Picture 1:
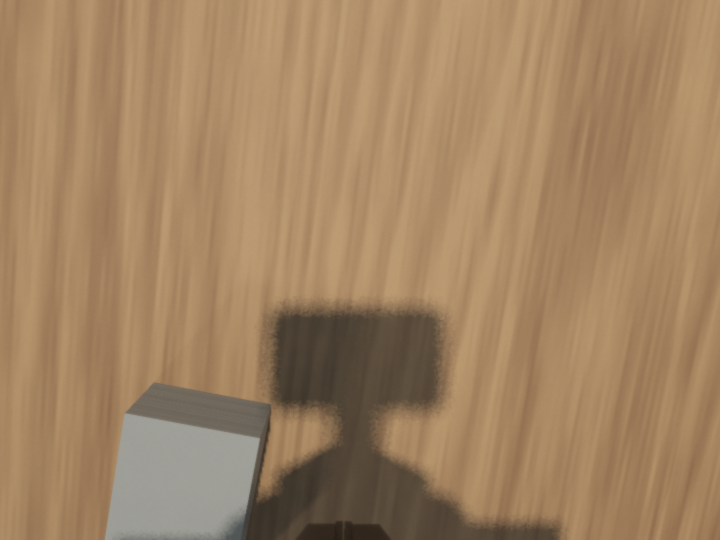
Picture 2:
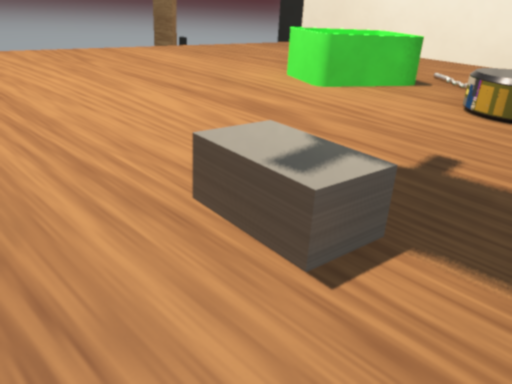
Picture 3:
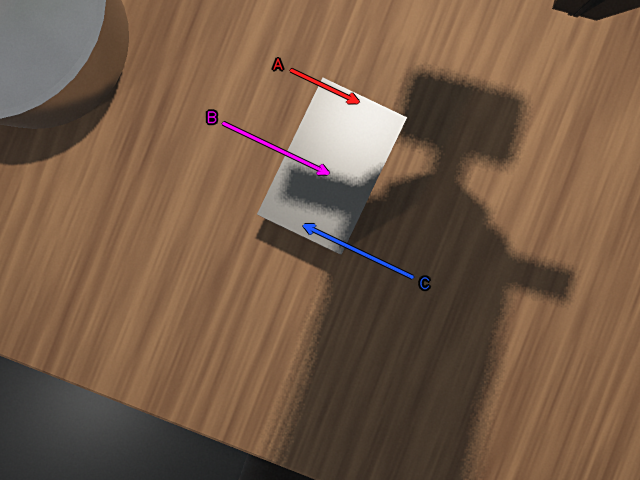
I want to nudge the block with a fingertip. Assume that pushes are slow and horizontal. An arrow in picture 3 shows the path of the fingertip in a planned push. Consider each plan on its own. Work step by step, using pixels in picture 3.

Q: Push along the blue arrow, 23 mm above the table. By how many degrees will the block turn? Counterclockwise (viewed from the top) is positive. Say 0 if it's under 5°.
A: Center of mass: (331, 171)
Path: (412, 277) to (305, 225)
Looking along the push, its line passes 30 mm left of the center of mass.
Pushing on the left turns it clockwise.
Answer: -31

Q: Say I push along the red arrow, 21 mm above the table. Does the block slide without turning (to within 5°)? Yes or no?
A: Center of mass: (331, 171)
Path: (291, 70) to (357, 101)
Looking along the push, its line passes 35 mm left of the center of mass.
Pushing on the left turns it clockwise.
Answer: No
